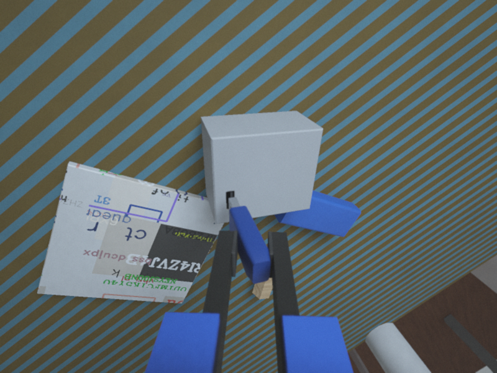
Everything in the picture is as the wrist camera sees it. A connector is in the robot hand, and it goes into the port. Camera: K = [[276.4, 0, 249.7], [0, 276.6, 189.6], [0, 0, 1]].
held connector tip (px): [232, 205]
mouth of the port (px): [230, 200]
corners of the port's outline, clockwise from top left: [225, 191], [234, 190], [234, 208], [226, 209]
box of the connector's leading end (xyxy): [228, 196, 236, 214]
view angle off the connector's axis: 37°
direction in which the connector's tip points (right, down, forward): [-0.29, -0.51, 0.81]
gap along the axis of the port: 6.3 mm
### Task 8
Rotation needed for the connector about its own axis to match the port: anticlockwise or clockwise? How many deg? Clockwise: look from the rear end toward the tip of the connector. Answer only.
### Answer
0°
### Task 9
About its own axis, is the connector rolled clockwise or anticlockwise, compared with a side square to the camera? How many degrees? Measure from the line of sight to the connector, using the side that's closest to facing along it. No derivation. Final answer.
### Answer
19° clockwise
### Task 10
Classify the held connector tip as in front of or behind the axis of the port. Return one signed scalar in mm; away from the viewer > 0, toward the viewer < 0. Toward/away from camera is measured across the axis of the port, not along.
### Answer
-0.2
